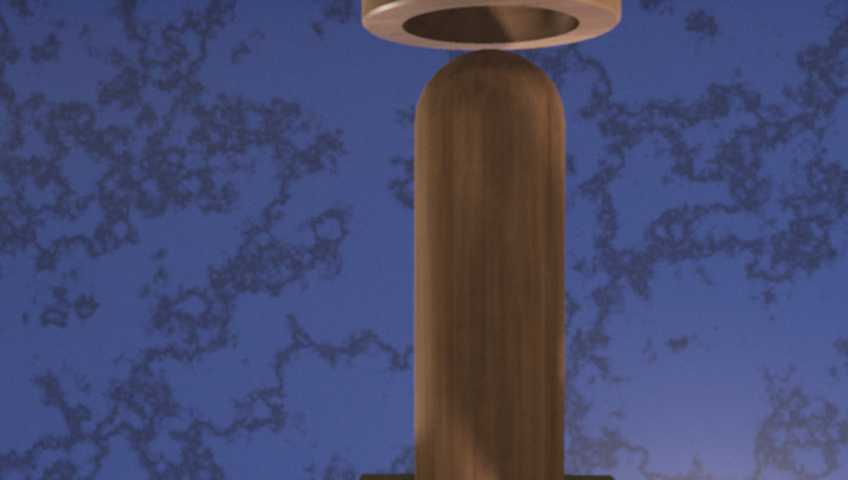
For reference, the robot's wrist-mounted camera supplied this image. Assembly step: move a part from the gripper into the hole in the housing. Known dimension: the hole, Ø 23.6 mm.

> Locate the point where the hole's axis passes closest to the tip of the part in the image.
(490, 47)
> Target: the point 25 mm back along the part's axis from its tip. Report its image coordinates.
(489, 233)
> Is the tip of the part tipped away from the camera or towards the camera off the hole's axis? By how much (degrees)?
0°
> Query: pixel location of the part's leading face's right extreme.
(504, 51)
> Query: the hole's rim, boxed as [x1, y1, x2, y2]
[402, 5, 579, 43]
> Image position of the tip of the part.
(489, 51)
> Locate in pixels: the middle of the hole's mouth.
(490, 26)
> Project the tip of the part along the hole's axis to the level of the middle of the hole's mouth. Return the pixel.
(489, 31)
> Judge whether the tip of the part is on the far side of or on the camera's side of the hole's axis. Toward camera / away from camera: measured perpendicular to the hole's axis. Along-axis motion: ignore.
Far side
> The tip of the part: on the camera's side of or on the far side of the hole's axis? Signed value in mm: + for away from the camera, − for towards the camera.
3
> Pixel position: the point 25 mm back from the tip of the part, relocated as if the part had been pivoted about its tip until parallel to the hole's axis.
(489, 233)
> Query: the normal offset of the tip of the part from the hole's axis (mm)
3
